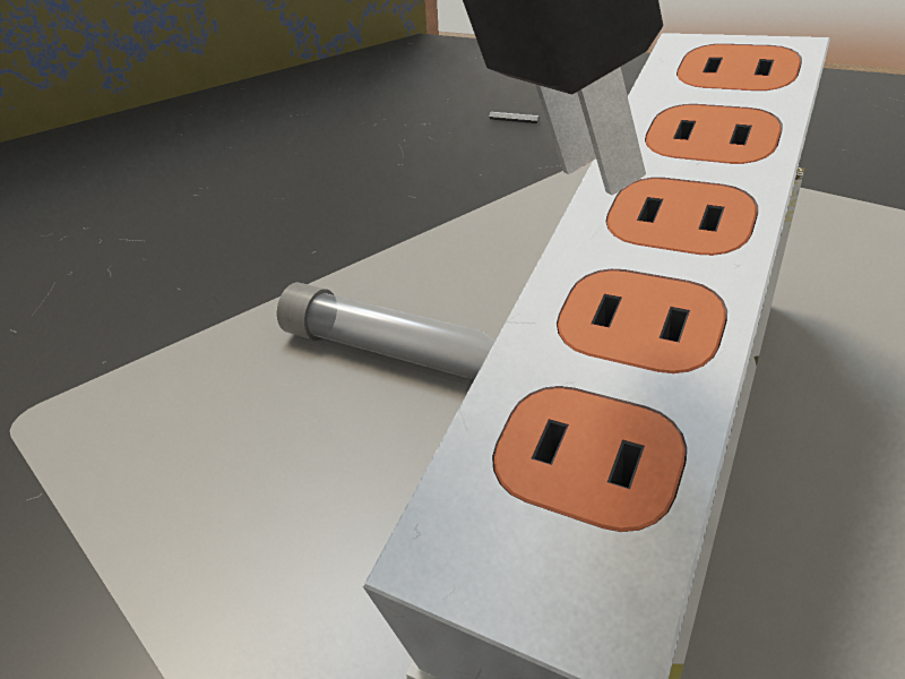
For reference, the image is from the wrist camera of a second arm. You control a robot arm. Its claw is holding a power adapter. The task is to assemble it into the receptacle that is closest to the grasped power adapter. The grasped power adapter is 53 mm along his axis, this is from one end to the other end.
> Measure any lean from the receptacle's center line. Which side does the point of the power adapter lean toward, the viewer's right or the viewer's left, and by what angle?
The viewer's right, 14°

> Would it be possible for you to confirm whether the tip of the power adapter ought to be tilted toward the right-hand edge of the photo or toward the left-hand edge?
It ought to be tilted toward the left-hand edge.

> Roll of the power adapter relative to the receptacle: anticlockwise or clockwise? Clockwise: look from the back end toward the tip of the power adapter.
Clockwise

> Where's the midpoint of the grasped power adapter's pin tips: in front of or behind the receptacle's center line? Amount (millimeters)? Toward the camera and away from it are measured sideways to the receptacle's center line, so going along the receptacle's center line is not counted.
Behind, 2.0 mm

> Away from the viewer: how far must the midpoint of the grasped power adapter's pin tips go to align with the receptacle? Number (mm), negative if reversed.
-2.0

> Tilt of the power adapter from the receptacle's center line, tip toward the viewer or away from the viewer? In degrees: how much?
Toward, 7°

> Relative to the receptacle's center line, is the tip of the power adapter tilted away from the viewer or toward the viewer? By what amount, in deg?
Toward, 7°

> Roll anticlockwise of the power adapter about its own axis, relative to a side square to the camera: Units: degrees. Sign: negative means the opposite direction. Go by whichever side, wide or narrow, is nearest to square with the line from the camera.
26

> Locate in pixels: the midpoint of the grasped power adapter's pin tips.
[603, 175]

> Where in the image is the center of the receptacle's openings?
[640, 317]

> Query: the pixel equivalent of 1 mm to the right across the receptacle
5.5

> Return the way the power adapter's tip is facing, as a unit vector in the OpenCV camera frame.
[0.39, 0.72, 0.57]

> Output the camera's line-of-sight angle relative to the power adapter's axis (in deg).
63°

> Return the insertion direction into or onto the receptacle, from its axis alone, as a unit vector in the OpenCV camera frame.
[0.18, 0.65, 0.74]

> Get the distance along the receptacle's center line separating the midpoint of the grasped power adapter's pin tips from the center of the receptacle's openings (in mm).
30.6 mm

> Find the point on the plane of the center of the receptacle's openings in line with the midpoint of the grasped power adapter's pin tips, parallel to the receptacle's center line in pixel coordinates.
[603, 309]

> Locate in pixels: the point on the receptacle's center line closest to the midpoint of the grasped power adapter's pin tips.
[647, 181]

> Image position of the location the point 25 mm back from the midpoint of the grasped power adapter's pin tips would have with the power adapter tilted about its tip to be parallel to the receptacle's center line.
[602, 15]

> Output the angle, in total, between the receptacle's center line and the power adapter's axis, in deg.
16°
